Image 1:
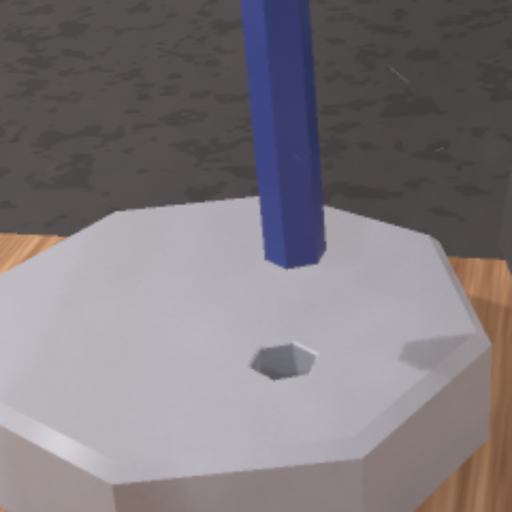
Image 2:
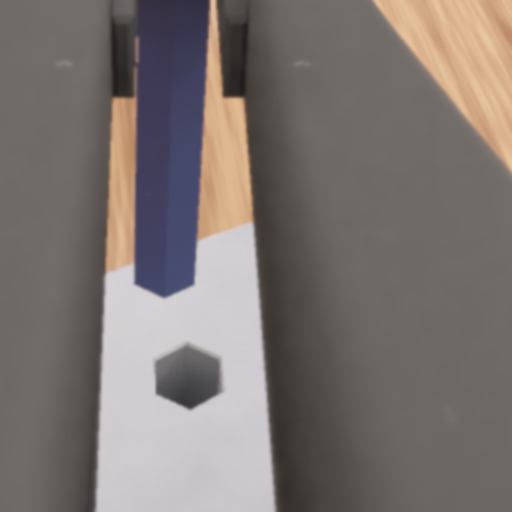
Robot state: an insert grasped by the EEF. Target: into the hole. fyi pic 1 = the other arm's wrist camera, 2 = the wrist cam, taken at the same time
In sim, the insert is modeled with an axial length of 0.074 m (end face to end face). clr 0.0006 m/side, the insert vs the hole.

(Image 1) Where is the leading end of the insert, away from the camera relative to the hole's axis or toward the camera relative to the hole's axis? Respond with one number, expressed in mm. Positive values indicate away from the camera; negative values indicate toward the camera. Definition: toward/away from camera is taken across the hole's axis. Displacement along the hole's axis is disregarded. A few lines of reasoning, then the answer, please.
Image 1: tip at [295, 254], hole at [283, 359]
Image 2: tip at [164, 270], hole at [188, 375]
Let g be the gap along the axis, d the offset away from image 1's camera, and s the offset to the right in image 1
s ≈ 2.6 mm
In image 1 it looks 14.1 mm out along the axis: 0.84 g + 0.55 d = 14.1
In image 2 it looks 11.8 mm out along the axis: 0.6 g - 0.75 d - 0.29 s = 11.8
Solving: g = 18.2 mm, d = -2.2 mm
=> -2.2
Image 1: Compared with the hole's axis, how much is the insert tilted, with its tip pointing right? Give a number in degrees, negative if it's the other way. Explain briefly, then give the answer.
Tip at [295, 254]
30 mm back along its center line: [278, 43]
If it were straight, that would be at [283, 43]
The difference has a component of 4.6 px left
At about 8.06 px/mm, that's 4.6 / 8.06 = 0.6 mm
Its rear end leans asin(0.6 / 30) = 1° that way, so its tip points right
=> 1
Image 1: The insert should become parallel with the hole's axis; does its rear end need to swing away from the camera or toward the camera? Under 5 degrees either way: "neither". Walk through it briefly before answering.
If it were straight, the insert would be seen about 62° from end-on
It's seen about 62° from end-on
Its rear end leans 62 - 62 = 0°
=> neither
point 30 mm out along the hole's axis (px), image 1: [270, 170]
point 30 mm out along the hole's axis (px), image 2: [192, 209]
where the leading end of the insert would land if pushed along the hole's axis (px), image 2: [163, 367]
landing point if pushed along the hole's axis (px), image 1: [302, 367]
